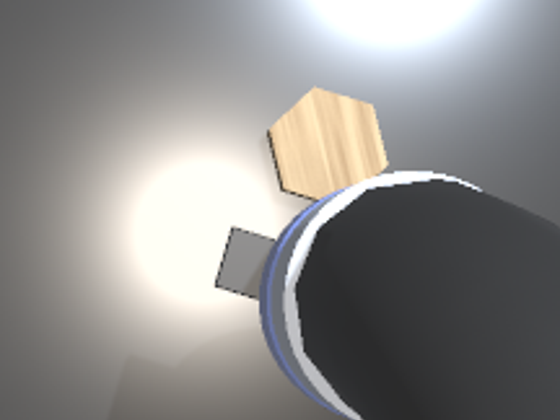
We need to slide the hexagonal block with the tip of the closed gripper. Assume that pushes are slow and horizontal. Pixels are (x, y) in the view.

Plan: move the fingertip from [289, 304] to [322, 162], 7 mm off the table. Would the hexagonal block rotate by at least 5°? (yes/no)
no
